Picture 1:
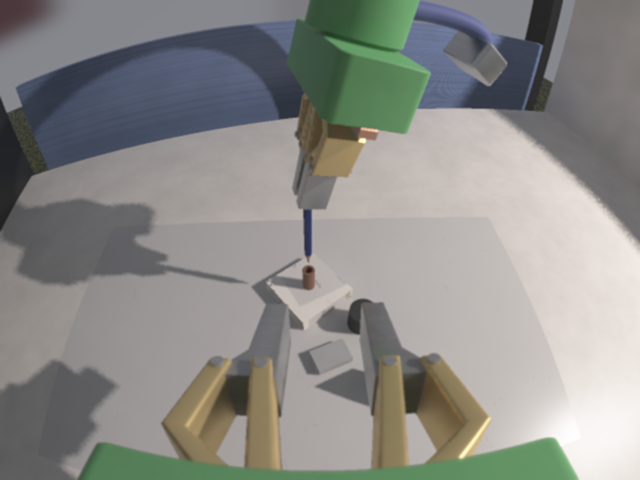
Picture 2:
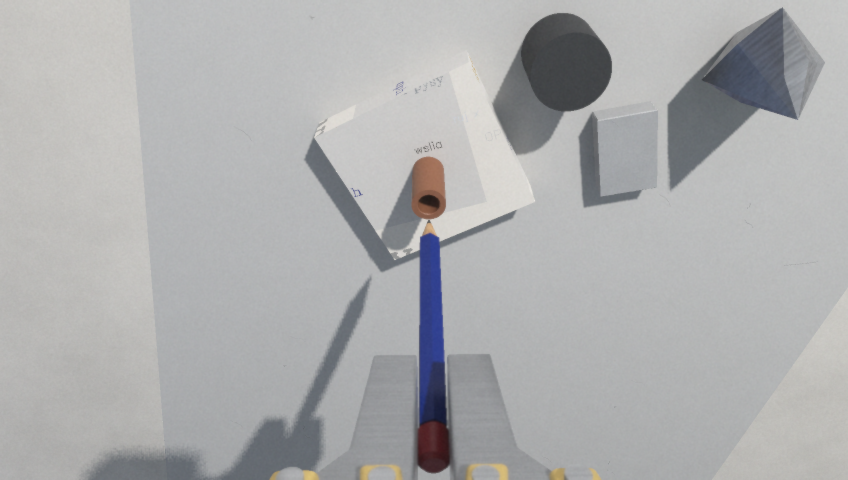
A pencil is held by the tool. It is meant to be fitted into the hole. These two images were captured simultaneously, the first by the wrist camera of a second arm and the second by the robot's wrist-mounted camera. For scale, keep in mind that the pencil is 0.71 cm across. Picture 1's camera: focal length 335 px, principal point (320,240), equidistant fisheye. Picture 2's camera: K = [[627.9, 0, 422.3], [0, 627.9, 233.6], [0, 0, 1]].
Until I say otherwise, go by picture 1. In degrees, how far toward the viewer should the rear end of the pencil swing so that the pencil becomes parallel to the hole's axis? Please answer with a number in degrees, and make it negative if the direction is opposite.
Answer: -0.1
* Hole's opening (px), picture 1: (308,269)
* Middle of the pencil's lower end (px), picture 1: (308,262)
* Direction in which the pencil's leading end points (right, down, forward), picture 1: [-0.01, 0.69, 0.72]
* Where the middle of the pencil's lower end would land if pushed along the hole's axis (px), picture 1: (308,269)
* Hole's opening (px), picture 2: (428,204)
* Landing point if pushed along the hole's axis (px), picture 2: (428,204)
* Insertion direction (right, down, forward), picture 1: [-0.01, 0.69, 0.72]
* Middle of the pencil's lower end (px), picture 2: (429,220)
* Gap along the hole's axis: 10.4 mm
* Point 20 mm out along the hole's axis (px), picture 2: (429,236)
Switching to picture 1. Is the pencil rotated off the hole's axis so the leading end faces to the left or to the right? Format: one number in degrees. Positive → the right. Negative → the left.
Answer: 0.1
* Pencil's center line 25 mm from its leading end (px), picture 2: (429,265)
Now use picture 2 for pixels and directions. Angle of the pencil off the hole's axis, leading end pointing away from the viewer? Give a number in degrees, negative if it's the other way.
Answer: -0.1
